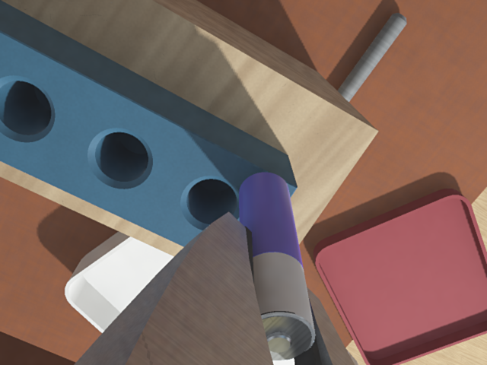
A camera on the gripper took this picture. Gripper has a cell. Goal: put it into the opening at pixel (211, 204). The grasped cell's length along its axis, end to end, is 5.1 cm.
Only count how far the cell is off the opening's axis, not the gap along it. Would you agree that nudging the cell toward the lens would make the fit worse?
Yes
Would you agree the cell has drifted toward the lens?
Yes
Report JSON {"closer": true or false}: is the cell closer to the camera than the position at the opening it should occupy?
{"closer": true}
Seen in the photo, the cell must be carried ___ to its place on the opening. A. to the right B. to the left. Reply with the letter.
B
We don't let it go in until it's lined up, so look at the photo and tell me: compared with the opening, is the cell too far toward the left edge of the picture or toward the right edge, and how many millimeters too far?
Toward the right edge, 15 mm
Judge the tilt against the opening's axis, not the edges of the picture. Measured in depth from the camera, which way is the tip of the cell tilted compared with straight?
Toward the camera
